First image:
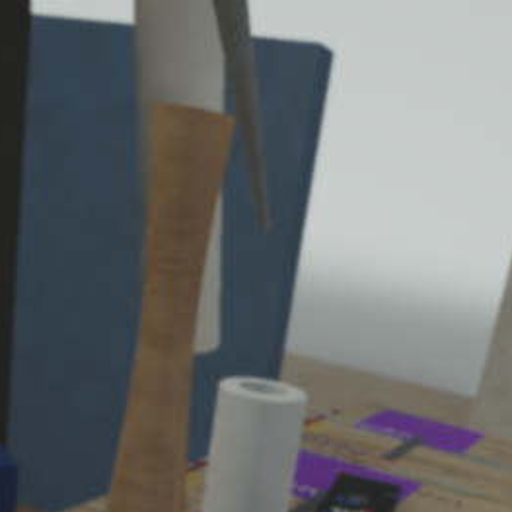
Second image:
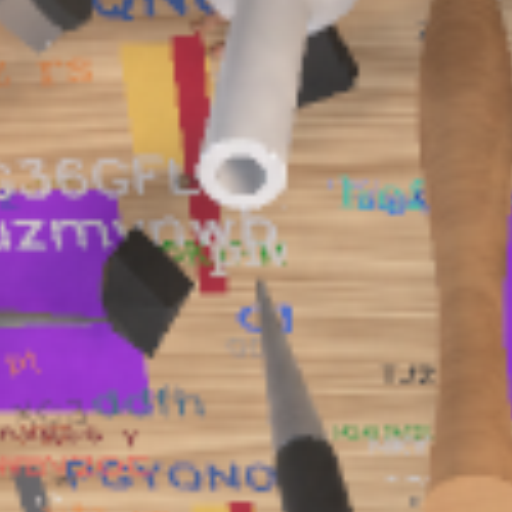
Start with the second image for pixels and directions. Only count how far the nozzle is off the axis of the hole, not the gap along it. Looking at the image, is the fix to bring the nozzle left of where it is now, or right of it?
The fix is to bring it left.
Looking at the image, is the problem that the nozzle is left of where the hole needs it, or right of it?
It's right of it.
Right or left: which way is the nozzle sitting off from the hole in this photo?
right
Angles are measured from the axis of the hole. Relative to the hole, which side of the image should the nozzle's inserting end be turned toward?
Right
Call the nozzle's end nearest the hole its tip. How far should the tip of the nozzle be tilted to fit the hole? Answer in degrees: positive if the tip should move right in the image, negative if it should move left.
+8.8°
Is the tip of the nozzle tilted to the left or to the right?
The tip is tilted to the left.
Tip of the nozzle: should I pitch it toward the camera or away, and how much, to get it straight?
Toward, 18.7°
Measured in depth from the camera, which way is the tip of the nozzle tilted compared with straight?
Away from the camera
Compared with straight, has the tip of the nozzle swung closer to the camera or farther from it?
farther
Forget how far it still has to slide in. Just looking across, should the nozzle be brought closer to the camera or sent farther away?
closer
